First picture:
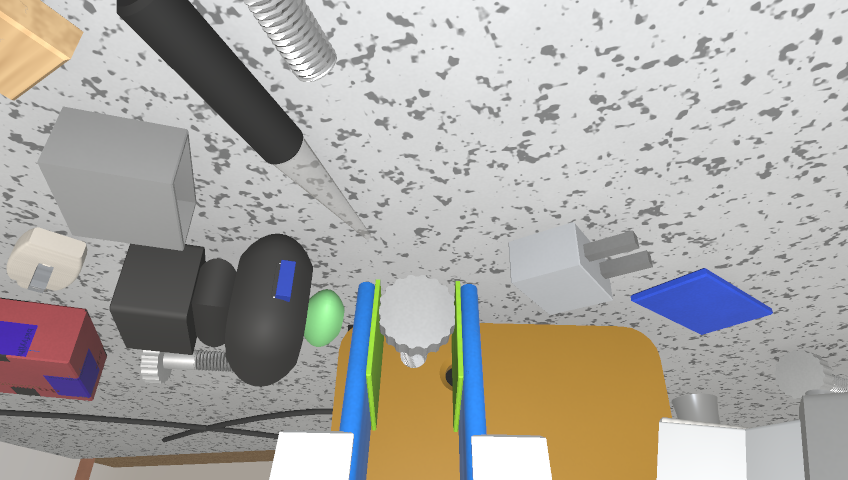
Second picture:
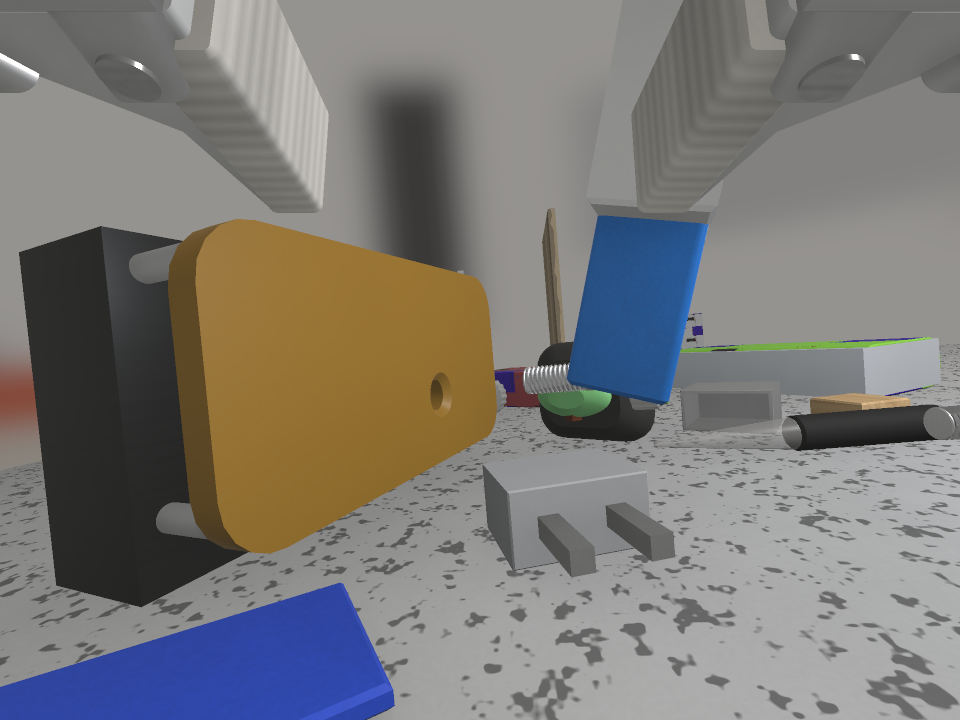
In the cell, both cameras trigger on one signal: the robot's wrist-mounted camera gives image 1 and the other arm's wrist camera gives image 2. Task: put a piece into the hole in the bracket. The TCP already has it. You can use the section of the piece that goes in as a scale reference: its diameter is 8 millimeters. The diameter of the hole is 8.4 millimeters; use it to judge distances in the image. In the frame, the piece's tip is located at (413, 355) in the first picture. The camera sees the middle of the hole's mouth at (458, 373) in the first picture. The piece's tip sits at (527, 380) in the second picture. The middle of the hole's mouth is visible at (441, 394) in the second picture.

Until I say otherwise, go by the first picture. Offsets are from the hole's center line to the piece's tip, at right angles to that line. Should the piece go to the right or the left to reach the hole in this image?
The right
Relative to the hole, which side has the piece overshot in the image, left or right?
Left
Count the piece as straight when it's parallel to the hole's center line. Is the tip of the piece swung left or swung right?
It's swung left.
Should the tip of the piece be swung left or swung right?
It should be swung right.
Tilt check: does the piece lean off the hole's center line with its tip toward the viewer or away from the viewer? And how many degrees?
Away, 1.5°
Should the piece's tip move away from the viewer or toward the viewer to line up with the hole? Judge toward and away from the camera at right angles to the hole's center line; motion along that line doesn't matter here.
Away
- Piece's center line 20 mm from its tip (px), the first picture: (415, 331)
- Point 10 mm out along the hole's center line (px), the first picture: (460, 363)
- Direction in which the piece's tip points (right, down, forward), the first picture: [-0.04, 0.49, 0.87]
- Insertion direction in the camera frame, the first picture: [-0.01, 0.52, 0.86]
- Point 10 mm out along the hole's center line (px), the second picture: (474, 393)
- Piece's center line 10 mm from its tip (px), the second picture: (561, 378)
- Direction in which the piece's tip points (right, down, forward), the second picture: [-0.90, 0.09, 0.43]
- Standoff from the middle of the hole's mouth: 20.0 mm
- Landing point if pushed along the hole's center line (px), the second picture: (464, 383)
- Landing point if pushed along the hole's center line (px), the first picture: (413, 376)
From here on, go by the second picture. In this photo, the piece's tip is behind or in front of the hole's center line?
Behind
